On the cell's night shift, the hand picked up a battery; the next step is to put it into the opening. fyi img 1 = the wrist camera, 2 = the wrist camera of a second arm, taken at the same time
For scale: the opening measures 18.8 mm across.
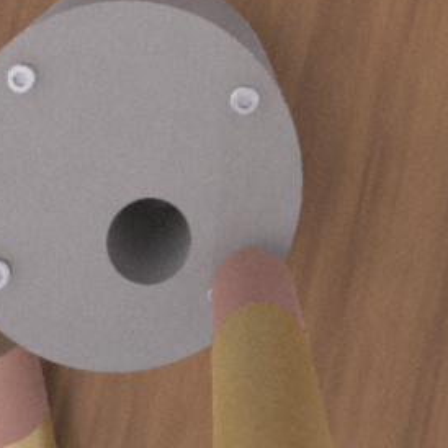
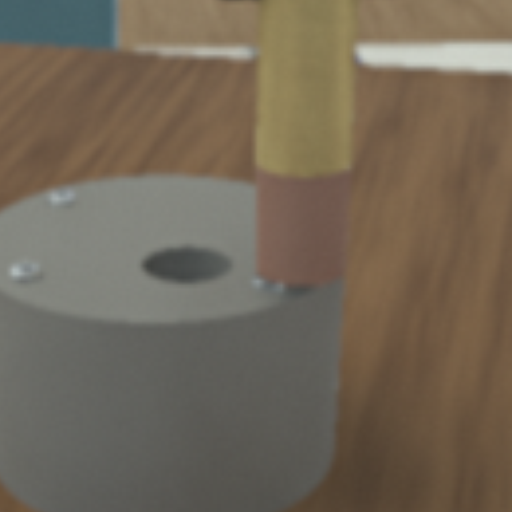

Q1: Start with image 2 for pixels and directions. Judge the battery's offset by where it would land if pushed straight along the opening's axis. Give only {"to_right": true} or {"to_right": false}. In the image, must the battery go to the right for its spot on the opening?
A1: {"to_right": false}

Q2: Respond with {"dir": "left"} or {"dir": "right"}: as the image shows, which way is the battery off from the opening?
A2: {"dir": "right"}

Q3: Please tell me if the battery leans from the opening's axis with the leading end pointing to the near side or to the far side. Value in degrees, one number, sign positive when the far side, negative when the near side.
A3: -2

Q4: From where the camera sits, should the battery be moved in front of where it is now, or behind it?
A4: behind

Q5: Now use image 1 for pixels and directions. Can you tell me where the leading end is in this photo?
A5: (252, 290)

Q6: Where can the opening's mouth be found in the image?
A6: (148, 241)

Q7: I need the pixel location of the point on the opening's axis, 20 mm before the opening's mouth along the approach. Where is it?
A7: (141, 294)

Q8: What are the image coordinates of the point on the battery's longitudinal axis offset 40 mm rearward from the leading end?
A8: (269, 424)

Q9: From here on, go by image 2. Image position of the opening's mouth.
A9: (187, 264)

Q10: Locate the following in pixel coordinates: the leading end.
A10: (300, 270)

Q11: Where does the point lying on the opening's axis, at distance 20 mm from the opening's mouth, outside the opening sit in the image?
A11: (186, 170)

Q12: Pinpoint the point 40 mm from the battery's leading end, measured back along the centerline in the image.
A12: (306, 66)

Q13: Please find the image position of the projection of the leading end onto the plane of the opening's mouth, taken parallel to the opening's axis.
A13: (299, 282)

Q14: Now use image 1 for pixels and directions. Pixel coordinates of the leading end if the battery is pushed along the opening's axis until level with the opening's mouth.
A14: (251, 283)
